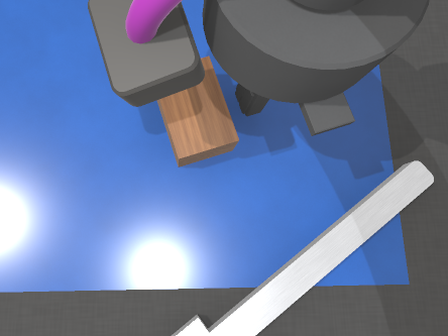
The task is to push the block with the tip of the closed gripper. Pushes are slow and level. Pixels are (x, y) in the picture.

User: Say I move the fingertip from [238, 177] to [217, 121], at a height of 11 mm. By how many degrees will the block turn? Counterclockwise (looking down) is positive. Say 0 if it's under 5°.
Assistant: 21
